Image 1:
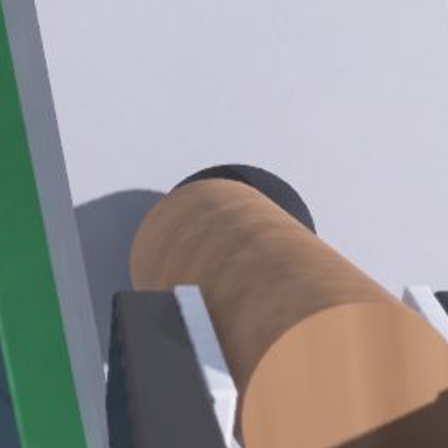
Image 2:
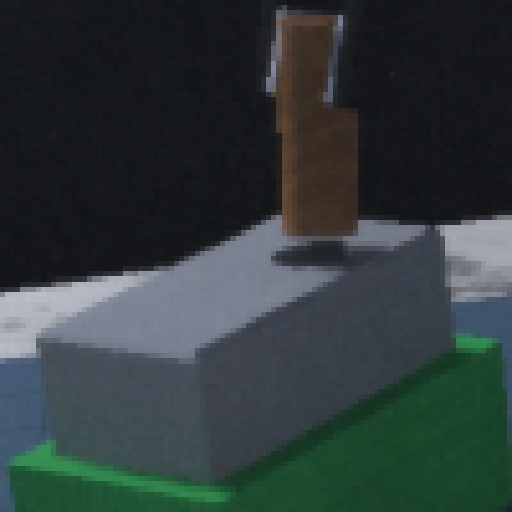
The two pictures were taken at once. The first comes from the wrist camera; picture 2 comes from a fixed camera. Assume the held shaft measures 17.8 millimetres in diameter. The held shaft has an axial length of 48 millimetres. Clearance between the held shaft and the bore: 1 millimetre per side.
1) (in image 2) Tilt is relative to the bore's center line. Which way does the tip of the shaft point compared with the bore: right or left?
Left
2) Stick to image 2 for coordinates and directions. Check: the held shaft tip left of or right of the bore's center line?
Right
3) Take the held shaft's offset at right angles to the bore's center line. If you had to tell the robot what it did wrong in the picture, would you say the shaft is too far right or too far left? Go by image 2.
I'd say it's too far right.
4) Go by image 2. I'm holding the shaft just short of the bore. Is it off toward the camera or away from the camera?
It's off toward the camera.
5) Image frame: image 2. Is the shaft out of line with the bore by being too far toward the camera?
Yes
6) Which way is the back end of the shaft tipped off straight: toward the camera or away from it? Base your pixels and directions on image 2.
The back end is tipped away from the camera.
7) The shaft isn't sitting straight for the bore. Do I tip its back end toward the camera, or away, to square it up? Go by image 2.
Toward
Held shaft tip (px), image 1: (210, 258)
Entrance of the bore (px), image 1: (230, 251)
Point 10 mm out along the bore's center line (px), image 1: (249, 258)
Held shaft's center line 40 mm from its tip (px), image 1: (323, 379)
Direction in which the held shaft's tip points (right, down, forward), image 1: [-0.06, -0.34, 0.94]
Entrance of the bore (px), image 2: (313, 253)
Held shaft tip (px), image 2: (321, 232)
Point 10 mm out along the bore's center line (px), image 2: (308, 212)
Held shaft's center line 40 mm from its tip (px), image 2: (317, 54)
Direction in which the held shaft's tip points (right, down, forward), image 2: [0.02, 0.94, 0.34]
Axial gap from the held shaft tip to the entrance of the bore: 5.4 mm
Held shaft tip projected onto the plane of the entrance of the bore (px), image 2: (323, 255)
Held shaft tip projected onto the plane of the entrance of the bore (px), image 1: (201, 255)
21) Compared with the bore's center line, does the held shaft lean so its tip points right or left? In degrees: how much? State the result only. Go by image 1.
Left, 3.3 deg
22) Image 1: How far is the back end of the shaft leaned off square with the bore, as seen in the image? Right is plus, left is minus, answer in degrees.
3.3°
